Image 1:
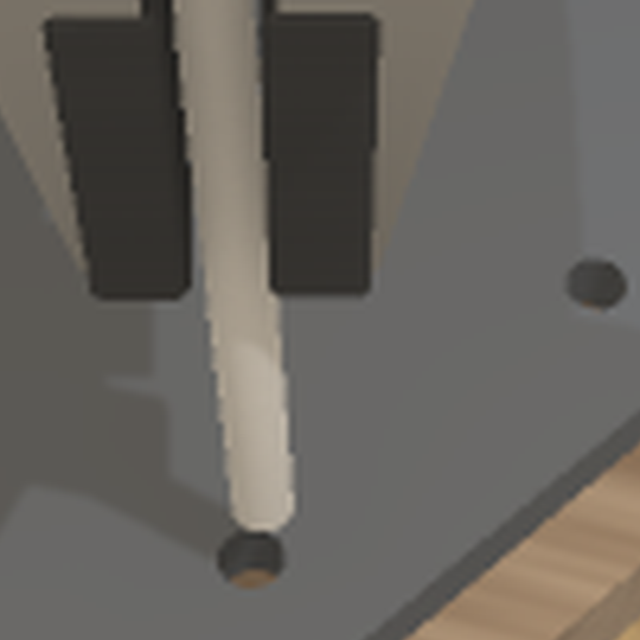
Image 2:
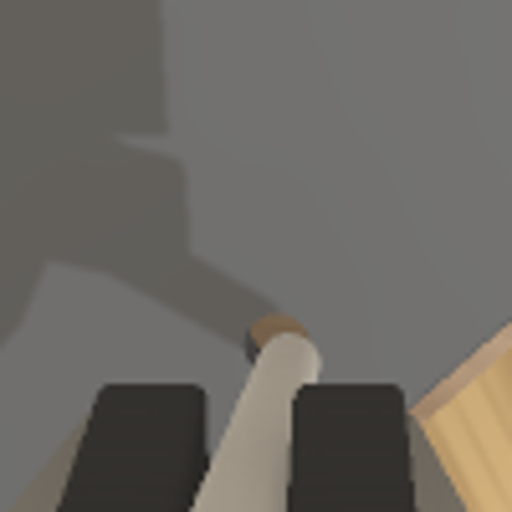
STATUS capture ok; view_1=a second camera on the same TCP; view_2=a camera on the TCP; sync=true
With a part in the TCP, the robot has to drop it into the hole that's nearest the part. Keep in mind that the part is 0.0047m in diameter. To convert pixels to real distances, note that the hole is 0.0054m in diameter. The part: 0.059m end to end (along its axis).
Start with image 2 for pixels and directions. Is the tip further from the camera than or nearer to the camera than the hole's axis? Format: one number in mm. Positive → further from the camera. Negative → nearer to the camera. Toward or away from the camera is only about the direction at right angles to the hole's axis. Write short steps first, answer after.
Image 2: tip at [289, 362], hole at [277, 346]
Image 1: tip at [263, 510], hole at [251, 558]
Let g be the gap along the axis, d the offset away from image 2's camera, and s the offset to the right in image 2
s ≈ 1.1 mm
In image 2 it looks 1.0 mm out along the axis: 0.26 g + 0.97 d - 0.01 s = 1.0
In image 1 it looks 3.6 mm out along the axis: 0.47 g - 0.85 d - 0.23 s = 3.6
Solving: g = 6.8 mm, d = -0.8 mm
Answer: -0.8
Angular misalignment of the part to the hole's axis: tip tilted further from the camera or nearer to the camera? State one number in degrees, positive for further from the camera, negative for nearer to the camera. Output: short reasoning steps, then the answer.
Tip at [289, 362]
30 mm back along its center line: [259, 451]
If it were straight, that would be at [269, 493]
The difference has a component of 39.3 px nearer to the camera
At about 15.59 px/mm, that's 39.3 / 15.59 = 2.5 mm
Its tail end leans asin(2.5 / 30) = 5° that way, so its tip points further from the camera
Answer: 5
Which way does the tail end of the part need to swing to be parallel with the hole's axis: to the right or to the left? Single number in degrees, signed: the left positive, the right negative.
-2
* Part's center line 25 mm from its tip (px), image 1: [242, 305]
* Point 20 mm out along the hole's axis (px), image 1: [239, 429]
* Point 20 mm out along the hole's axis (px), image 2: [263, 420]
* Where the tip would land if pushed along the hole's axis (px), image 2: [292, 339]
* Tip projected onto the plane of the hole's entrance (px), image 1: [267, 552]
